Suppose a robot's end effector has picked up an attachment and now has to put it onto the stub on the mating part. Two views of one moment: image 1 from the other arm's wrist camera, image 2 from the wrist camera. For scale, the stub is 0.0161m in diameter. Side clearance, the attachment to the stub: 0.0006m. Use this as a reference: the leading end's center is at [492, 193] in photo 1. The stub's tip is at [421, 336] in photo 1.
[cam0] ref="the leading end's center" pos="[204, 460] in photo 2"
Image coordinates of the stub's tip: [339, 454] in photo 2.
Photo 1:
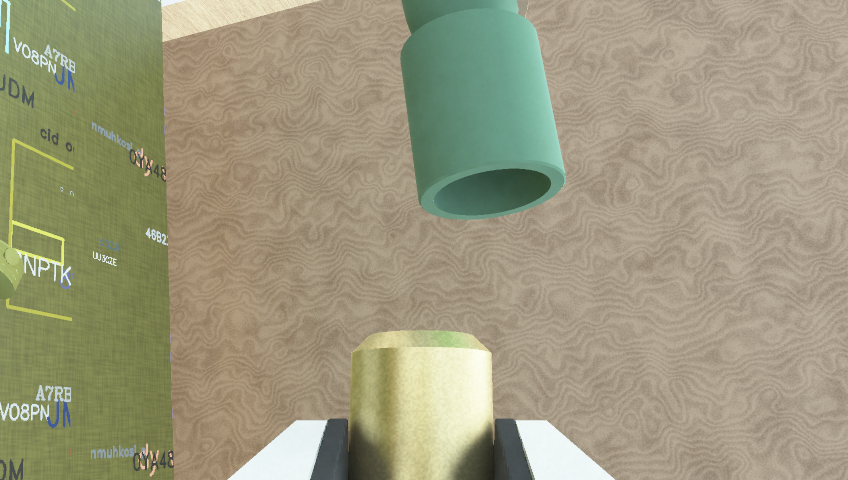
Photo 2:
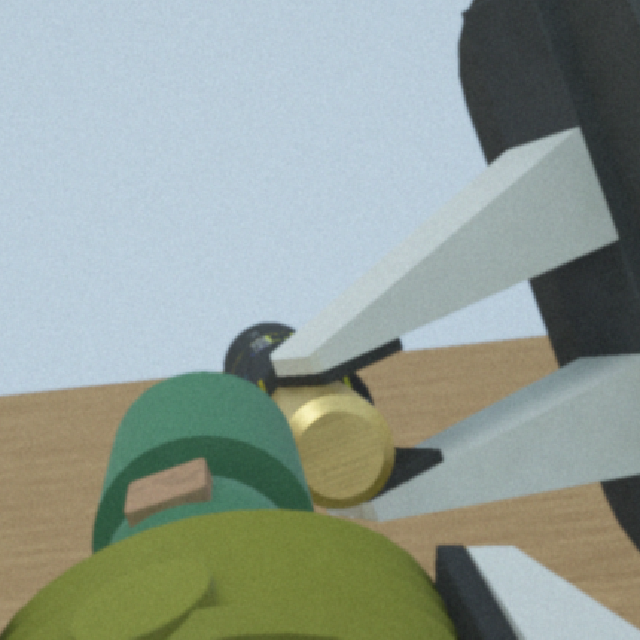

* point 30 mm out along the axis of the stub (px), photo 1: [421, 98]
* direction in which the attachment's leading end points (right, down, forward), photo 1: [0.12, 0.94, -0.32]
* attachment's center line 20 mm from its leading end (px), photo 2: [205, 527]
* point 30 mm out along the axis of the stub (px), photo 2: [382, 506]
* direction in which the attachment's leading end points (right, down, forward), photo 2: [0.00, -0.17, 0.99]
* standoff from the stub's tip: 22.9 mm
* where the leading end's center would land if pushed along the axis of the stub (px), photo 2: [199, 427]
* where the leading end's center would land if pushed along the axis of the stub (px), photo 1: [496, 351]

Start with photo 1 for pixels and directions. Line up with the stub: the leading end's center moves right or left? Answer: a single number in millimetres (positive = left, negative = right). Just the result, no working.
+9.4

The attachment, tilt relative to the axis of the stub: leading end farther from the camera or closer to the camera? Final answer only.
closer

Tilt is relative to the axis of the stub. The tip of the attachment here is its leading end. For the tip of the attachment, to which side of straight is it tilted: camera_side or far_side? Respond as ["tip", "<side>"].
["tip", "camera_side"]

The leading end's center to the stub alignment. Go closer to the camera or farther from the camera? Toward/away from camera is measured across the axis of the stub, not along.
closer

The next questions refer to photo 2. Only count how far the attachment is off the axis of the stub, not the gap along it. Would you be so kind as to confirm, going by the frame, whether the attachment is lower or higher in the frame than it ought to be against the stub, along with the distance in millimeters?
Higher, 3.9 mm

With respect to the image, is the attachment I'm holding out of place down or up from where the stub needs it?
up

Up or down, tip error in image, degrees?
Up 8°
